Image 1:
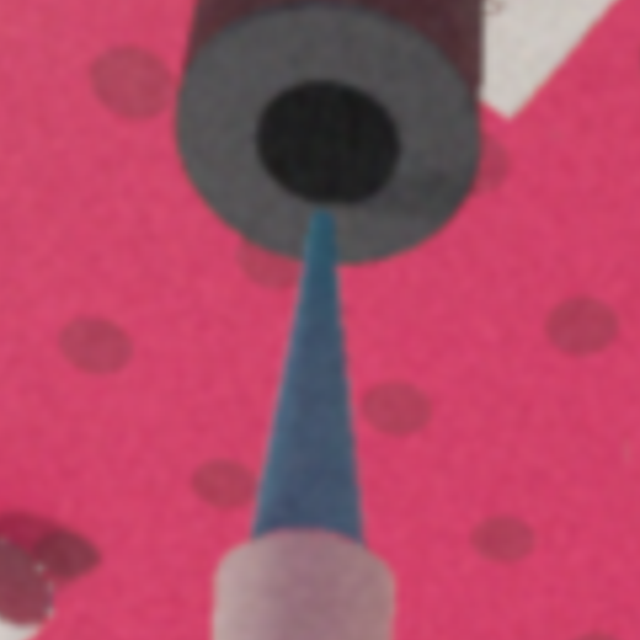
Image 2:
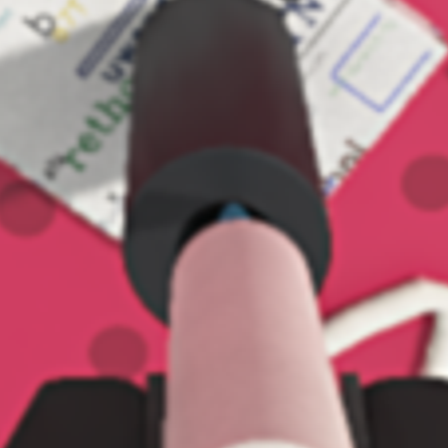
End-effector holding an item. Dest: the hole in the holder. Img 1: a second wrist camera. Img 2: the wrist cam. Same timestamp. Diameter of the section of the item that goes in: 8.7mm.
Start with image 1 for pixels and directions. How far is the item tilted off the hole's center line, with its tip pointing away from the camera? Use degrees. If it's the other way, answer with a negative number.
-13
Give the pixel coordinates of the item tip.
[323, 218]
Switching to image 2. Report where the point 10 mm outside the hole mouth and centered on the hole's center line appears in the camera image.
[230, 293]
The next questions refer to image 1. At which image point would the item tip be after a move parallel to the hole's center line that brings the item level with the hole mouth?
[324, 202]
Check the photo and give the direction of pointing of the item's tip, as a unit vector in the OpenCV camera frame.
[-0.01, -0.90, 0.43]
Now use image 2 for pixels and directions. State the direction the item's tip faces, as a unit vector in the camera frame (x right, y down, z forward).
[0.01, 0.00, 1.00]
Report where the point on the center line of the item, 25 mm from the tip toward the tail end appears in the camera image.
[239, 270]
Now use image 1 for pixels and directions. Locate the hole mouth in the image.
[328, 144]
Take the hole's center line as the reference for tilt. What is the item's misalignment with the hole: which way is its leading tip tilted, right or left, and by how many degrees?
Left, 3 degrees
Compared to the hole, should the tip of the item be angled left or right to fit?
Right.
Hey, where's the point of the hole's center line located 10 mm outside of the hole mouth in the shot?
[319, 228]
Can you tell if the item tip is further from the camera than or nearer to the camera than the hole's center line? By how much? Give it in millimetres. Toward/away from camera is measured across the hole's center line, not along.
5 mm further
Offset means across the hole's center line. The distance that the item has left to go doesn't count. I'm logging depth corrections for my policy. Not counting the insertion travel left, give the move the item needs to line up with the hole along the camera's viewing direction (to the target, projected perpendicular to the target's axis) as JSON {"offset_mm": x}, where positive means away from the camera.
{"offset_mm": -5}
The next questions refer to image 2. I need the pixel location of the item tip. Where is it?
[233, 212]
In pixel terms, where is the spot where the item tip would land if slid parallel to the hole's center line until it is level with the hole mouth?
[232, 204]
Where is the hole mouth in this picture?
[227, 248]
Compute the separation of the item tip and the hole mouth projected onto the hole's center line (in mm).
2
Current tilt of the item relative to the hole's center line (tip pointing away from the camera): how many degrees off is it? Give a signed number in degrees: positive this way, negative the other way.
13
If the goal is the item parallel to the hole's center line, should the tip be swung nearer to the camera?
yes
